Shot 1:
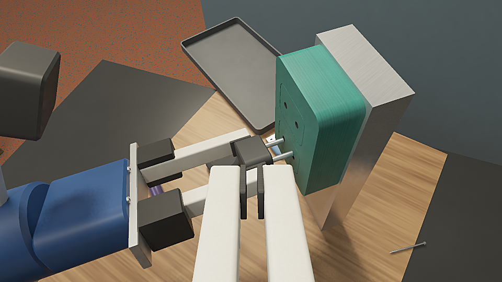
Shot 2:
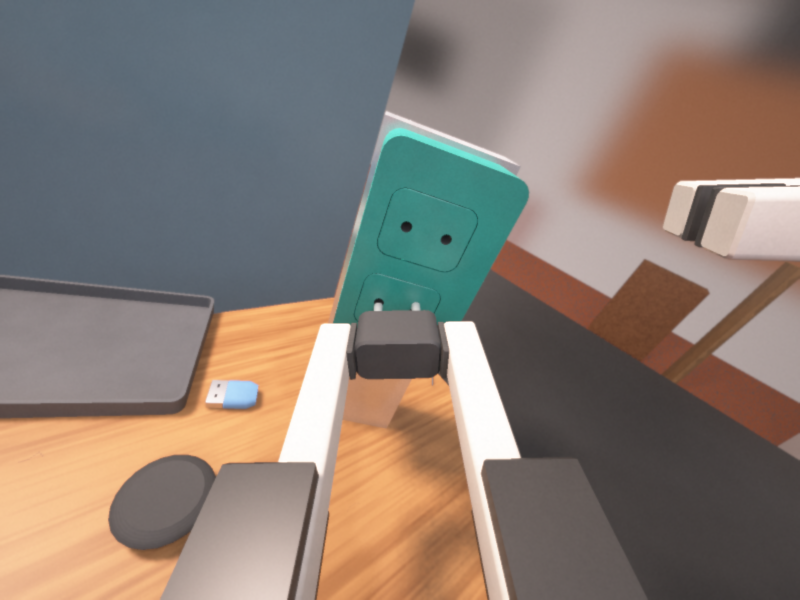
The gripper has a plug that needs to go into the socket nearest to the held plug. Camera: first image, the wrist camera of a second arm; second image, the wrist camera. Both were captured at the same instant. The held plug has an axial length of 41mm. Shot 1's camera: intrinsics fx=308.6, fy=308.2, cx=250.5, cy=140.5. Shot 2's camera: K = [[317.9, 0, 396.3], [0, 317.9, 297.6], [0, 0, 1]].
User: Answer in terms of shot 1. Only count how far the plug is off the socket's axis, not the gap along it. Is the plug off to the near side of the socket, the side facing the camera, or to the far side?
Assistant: near
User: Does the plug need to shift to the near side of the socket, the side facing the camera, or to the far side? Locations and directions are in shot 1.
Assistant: far
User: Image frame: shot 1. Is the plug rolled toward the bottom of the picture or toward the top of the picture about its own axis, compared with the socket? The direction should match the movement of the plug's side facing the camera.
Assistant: up
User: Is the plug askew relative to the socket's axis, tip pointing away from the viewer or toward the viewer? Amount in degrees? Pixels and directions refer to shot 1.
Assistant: 0°
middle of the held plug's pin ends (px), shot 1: [288, 146]
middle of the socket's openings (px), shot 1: [288, 147]
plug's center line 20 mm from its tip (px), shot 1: [265, 154]
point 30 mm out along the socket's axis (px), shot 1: [253, 158]
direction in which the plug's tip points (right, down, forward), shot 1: [0.94, -0.31, 0.15]
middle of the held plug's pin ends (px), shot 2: [397, 305]
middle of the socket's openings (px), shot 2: [396, 307]
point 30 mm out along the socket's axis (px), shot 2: [397, 346]
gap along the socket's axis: 0.0001 m
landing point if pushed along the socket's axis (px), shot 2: [397, 305]
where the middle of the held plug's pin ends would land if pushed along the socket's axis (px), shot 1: [288, 146]
